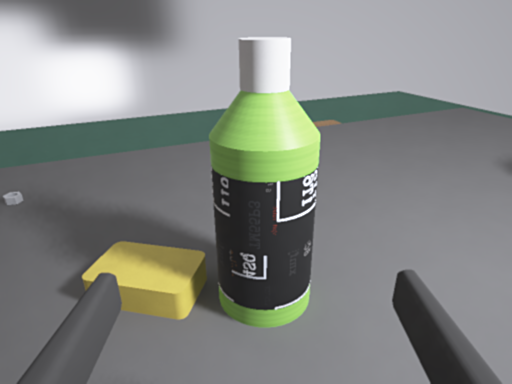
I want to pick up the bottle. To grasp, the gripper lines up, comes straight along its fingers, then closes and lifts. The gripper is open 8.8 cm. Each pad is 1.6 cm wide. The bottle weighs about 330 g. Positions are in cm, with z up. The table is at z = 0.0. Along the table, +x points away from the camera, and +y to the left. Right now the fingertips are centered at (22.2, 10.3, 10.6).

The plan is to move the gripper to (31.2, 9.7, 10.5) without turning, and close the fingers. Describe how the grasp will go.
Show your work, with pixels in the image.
Open fingertips: (186, 179) and (348, 177)
Their height above the table: 10.5 cm
Way in: clear.
The fingers overlap it by 0.3 cm from their tips.
They meet a corner or a slope.
That's too steep for friction to hold.
Answer: It slips out as the fingers close.

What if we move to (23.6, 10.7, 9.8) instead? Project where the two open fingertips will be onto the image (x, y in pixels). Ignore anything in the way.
(122, 280) and (365, 278)
